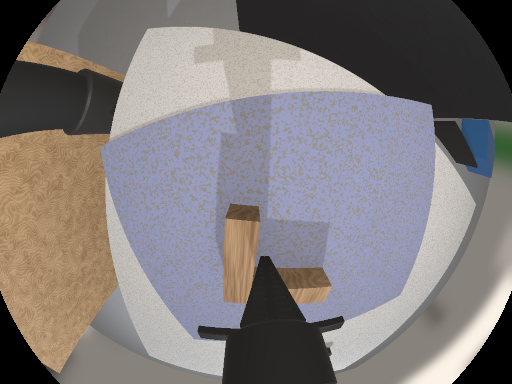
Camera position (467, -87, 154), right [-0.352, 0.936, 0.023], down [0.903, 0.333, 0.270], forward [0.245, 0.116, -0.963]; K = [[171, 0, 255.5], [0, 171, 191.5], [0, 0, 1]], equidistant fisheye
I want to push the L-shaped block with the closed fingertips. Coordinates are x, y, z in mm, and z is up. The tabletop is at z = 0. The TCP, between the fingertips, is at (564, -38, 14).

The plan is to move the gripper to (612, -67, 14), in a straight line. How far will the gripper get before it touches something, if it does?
About 4 mm

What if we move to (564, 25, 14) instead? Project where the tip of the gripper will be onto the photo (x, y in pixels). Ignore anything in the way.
(315, 269)
